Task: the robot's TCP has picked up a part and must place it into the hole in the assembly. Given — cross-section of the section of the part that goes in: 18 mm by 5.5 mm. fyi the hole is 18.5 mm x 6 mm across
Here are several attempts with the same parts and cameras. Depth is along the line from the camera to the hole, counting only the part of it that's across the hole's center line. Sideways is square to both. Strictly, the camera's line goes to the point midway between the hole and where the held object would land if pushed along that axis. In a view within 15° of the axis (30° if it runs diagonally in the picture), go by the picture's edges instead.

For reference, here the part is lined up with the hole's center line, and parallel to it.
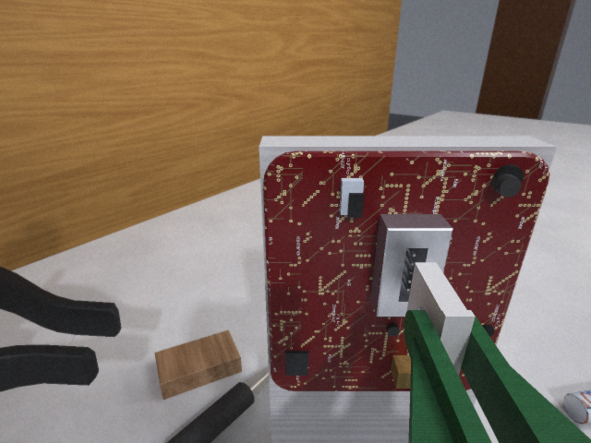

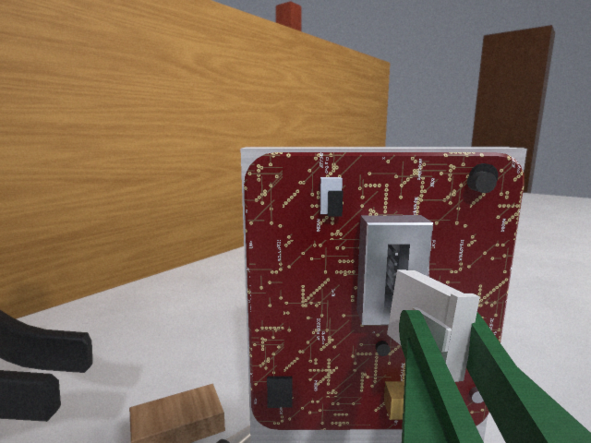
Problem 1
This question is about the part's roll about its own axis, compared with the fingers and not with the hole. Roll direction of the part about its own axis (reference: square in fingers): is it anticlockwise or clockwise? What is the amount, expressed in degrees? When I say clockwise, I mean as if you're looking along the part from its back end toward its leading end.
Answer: 6.8° clockwise
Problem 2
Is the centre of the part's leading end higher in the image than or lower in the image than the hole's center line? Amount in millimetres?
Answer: 6.0 mm lower
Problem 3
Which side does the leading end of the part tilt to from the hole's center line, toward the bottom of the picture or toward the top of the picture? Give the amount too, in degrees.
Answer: 2.9° down
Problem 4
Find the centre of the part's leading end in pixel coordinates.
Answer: (400, 301)

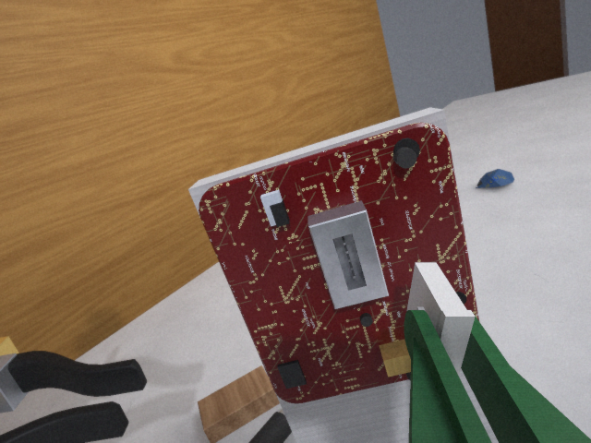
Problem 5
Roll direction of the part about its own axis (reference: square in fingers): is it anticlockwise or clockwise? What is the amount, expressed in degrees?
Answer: 0.0°
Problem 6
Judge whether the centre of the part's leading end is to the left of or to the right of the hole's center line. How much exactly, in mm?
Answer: 15.2 mm right
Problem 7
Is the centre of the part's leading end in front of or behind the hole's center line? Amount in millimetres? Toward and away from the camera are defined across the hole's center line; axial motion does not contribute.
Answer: 7.9 mm behind
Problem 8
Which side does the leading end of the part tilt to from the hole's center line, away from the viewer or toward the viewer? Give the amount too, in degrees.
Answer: 5.7° toward
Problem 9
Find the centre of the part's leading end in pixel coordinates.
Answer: (420, 290)

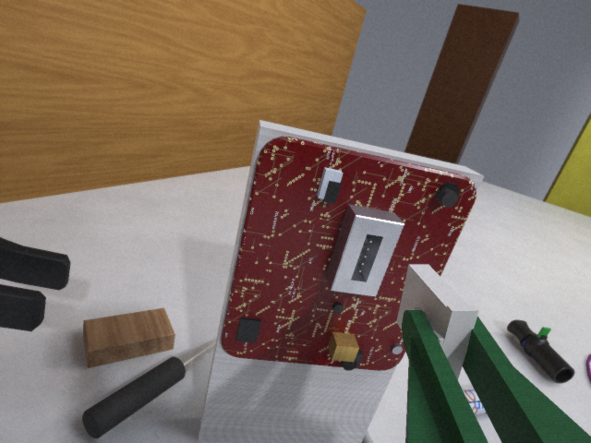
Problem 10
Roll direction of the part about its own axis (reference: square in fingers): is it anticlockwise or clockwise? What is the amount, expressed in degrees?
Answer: 4.3° clockwise
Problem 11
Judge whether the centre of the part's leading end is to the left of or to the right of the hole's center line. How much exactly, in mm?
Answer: 5.9 mm right
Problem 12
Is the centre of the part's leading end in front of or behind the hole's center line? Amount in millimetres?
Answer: 2.9 mm in front
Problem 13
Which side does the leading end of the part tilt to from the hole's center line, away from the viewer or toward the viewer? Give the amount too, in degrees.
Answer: 2.2° away
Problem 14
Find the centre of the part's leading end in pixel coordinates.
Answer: (411, 293)

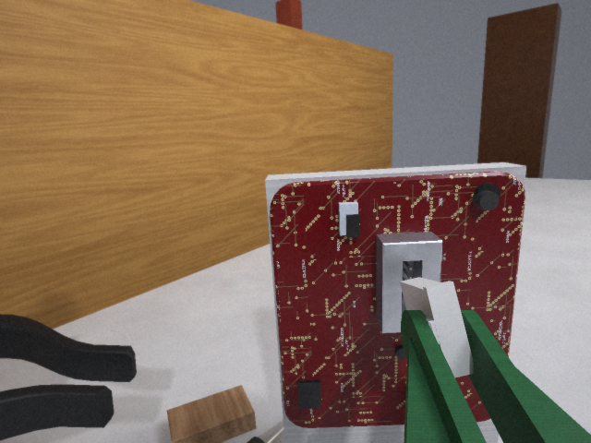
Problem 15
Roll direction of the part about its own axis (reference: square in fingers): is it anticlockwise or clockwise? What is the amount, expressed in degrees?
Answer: 12.6° anticlockwise
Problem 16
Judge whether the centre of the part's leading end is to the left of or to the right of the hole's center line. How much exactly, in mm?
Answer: 2.4 mm left
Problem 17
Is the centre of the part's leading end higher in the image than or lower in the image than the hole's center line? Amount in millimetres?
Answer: 0.6 mm lower
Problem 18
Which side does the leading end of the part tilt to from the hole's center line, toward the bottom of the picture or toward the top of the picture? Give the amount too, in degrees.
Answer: 18.4° down
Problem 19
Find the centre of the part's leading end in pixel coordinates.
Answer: (417, 311)

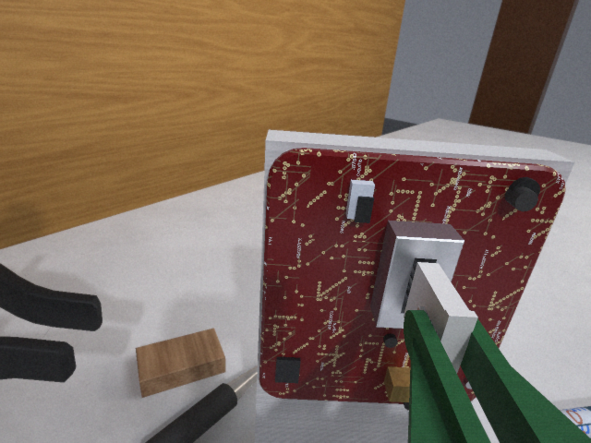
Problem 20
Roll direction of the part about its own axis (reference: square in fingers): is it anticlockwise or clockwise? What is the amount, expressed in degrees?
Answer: 4.1° clockwise
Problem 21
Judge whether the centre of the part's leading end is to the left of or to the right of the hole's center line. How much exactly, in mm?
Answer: 0.1 mm right
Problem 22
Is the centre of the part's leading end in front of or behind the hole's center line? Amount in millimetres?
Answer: 0.1 mm behind
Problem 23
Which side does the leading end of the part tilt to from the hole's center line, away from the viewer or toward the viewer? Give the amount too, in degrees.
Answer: 0.4° away
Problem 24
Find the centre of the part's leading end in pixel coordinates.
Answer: (419, 290)
